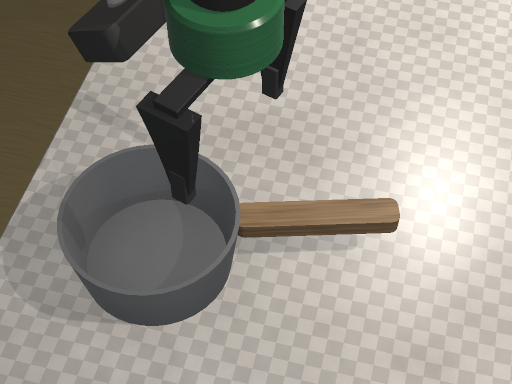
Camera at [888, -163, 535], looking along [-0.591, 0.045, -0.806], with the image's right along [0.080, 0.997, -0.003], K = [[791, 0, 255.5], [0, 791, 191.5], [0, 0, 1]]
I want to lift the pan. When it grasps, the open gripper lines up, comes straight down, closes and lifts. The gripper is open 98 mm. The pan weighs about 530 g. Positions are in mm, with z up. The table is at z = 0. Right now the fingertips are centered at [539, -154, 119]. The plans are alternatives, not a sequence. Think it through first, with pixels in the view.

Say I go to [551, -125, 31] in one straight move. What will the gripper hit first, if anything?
Path of the gripper's tip: [230, 141] to [272, 225]
Height above the table: 119 mm to 31 mm
After 63 mm, a finger hits the pan at [220, 260].
Answer: The pan

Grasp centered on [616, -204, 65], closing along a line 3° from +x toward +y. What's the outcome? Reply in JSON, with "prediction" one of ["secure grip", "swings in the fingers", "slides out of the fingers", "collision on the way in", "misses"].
Open fingertips: [161, 225] and [171, 350]
Their height above the table: 65 mm
Way in: clear.
Between the pads: nothing. They close 4 mm short of it.
Answer: {"prediction": "misses"}

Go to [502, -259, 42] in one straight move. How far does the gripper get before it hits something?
Path of the gripper's tip: [230, 141] to [96, 177]
Height above the table: 119 mm to 42 mm
After 109 mm, a finger hits the pan at [63, 221].
Answer: About 109 mm
